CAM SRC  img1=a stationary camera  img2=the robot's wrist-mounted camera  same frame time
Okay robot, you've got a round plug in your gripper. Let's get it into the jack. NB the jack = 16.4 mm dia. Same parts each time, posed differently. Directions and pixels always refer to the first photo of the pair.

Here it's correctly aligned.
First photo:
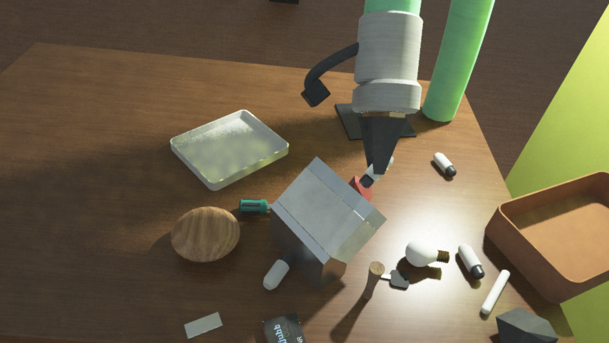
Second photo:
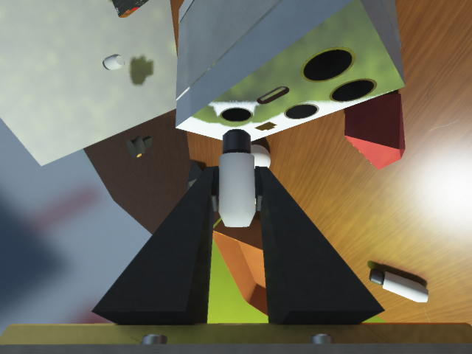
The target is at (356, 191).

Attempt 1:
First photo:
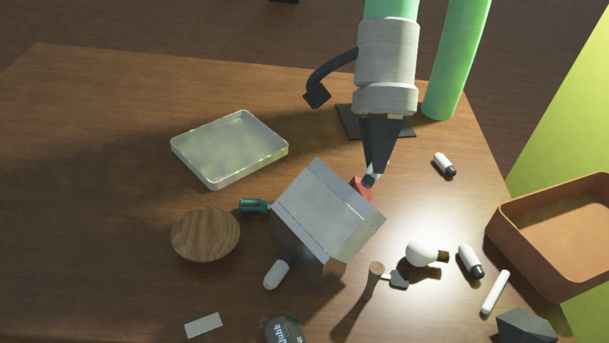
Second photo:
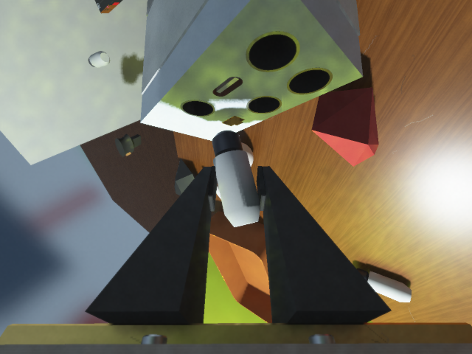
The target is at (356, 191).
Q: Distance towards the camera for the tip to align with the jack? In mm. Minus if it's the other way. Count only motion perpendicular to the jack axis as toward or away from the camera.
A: 15
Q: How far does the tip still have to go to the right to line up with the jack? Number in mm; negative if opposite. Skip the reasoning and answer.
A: -3
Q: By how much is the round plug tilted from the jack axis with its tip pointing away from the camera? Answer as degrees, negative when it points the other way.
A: -10.8
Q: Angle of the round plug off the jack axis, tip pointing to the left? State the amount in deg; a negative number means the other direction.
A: -9.4
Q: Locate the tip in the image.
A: (364, 186)
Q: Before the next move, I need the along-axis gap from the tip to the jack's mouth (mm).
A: 13

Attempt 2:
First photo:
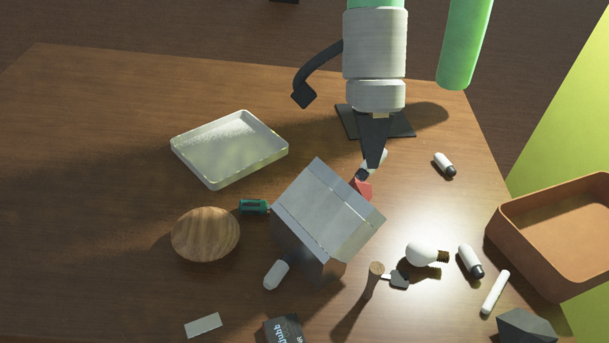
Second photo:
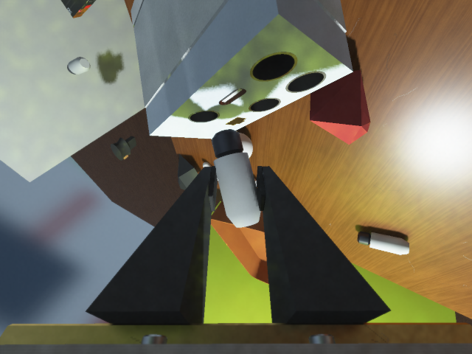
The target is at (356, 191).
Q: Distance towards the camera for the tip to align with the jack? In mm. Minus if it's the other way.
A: 8
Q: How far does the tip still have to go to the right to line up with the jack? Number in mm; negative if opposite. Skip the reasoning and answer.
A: 9
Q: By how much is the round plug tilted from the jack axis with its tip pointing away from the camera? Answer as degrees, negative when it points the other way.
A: -4.5
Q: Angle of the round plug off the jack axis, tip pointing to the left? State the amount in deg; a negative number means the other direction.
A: -2.2
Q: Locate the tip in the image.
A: (358, 179)
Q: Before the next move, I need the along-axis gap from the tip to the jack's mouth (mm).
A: 13

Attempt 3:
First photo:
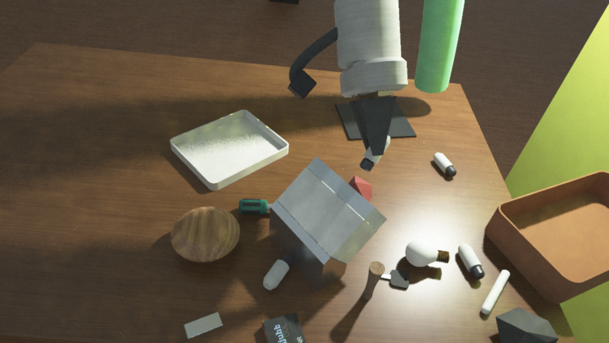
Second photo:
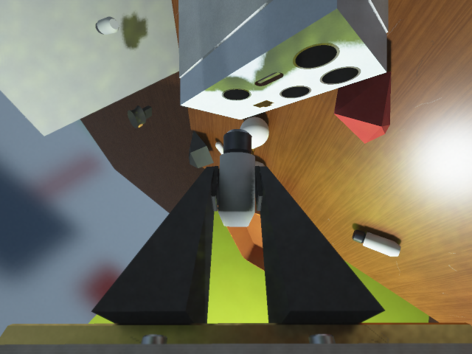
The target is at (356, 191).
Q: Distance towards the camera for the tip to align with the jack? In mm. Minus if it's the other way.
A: -3
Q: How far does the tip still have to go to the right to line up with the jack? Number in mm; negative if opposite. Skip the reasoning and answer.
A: 12
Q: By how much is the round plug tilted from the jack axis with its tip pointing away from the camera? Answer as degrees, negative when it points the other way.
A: 4.2
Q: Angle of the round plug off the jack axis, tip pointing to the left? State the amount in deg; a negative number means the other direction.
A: -9.5
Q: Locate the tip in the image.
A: (363, 169)
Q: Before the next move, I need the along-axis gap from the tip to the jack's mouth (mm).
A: 26

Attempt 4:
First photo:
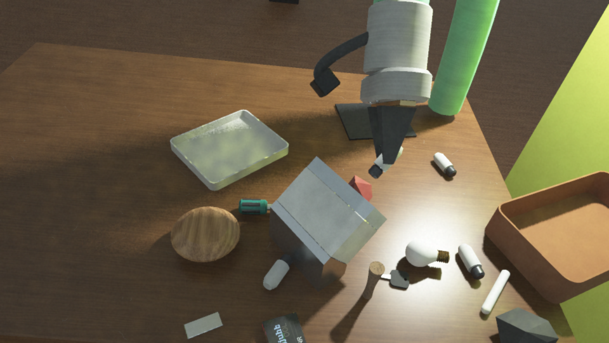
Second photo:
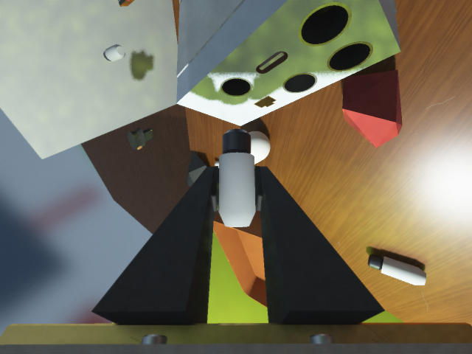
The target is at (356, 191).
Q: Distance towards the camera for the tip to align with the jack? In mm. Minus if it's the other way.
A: 0
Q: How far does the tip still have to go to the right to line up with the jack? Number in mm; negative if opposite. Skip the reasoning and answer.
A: 0
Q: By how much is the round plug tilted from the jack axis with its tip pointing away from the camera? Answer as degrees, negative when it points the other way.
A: 0.0
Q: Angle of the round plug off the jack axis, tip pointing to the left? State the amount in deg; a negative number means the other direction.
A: 0.0
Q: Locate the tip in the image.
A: (371, 175)
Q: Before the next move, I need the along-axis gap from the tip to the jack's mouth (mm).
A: 27

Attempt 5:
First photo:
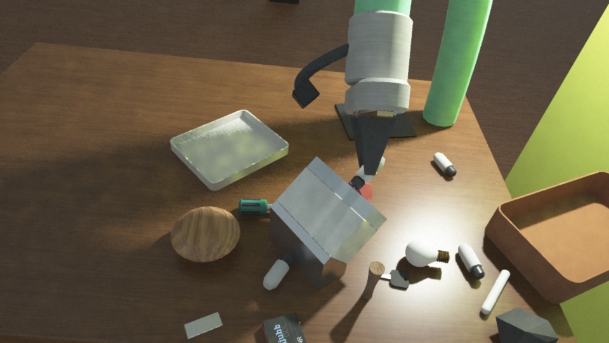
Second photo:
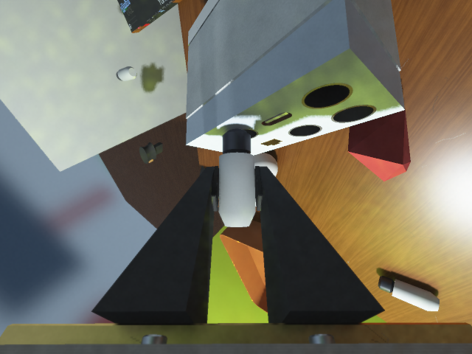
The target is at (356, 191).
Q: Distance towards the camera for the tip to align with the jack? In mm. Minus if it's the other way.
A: -5
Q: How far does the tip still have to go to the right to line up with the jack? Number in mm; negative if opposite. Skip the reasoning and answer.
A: 7
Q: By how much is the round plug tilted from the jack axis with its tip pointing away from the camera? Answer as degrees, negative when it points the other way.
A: 0.0
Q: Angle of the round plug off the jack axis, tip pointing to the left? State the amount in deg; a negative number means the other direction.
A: 0.0
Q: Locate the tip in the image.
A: (353, 186)
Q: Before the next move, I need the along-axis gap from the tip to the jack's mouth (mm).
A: 2
